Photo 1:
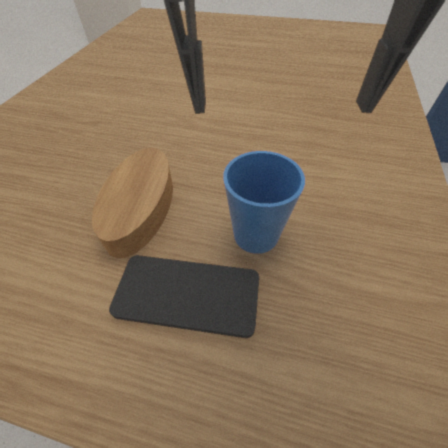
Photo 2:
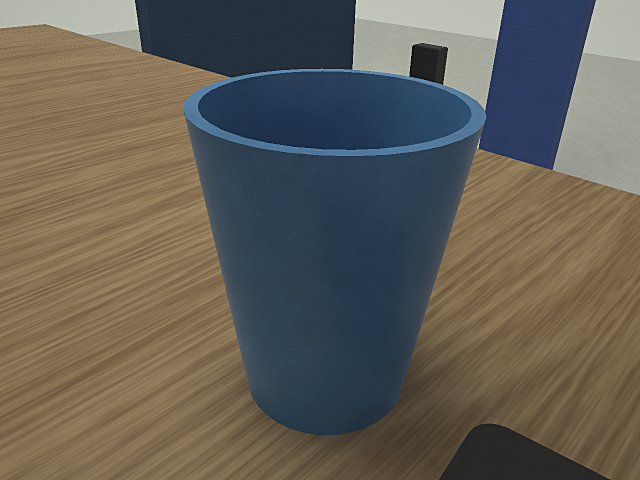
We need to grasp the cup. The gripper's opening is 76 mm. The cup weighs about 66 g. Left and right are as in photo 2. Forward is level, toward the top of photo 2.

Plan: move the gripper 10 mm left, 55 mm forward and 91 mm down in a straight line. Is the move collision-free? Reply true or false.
true
